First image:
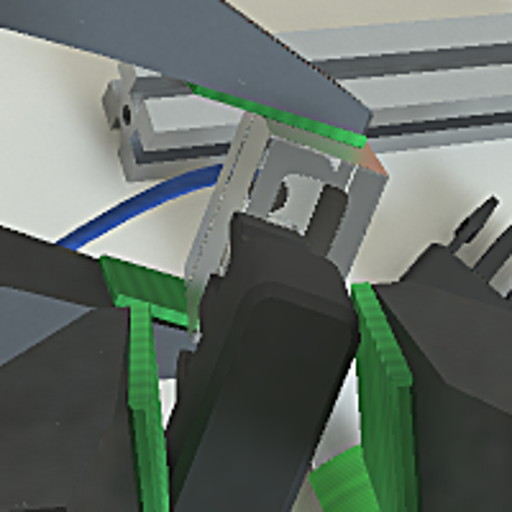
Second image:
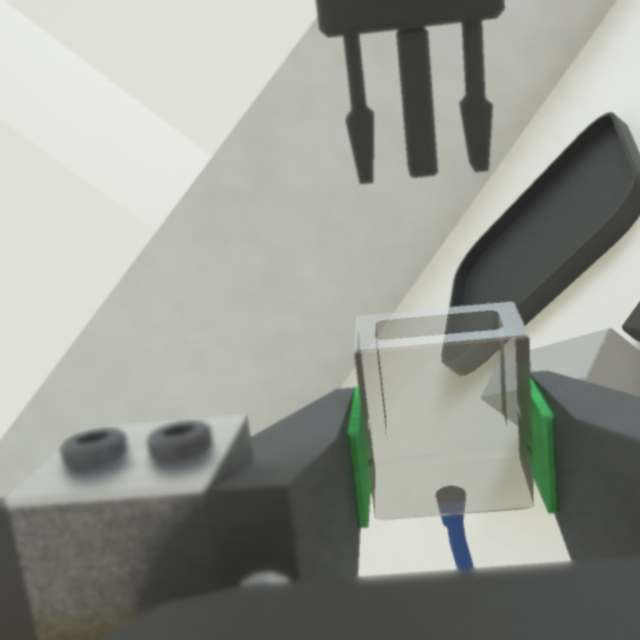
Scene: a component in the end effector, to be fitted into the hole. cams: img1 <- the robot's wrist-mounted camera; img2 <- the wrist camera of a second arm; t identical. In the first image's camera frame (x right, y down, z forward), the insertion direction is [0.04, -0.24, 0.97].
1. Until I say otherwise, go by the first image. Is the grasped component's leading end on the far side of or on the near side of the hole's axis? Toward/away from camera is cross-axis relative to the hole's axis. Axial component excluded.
near side
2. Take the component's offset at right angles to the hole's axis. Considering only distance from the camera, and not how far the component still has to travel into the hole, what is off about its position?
It is too close to the camera
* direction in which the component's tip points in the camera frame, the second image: [0.11, 0.92, 0.38]
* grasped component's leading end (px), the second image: (422, 172)
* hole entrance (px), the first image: (288, 260)
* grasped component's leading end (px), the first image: (238, 299)
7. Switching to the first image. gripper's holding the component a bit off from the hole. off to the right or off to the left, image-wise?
to the left
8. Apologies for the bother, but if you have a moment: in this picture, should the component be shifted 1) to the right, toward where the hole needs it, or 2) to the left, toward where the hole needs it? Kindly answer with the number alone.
1
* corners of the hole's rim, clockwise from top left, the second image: (375, 320), (497, 309), (504, 329), (375, 340)
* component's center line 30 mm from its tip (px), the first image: (257, 408)
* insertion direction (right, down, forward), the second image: [0.11, 0.92, 0.38]
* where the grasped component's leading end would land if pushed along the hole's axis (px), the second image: (436, 346)
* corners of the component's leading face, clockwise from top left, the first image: (234, 209), (302, 233), (241, 387), (175, 364)
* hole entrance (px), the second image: (437, 324)
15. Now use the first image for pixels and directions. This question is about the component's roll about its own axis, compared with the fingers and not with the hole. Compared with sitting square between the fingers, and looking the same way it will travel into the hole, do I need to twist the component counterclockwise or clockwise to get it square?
counterclockwise
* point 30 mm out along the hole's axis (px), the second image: (423, 138)
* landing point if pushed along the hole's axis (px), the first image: (225, 231)
